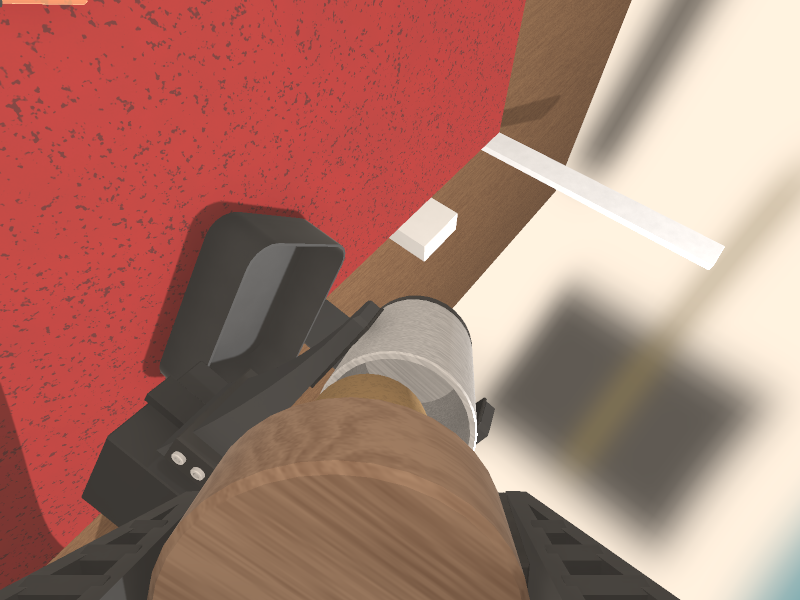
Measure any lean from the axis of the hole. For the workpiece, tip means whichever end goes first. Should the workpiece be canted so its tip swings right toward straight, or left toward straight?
Right
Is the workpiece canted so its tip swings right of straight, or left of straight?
Left
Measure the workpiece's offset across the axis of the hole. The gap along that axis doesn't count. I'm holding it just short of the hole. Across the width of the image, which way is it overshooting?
To the left.
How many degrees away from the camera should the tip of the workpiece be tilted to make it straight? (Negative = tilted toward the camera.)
-2°
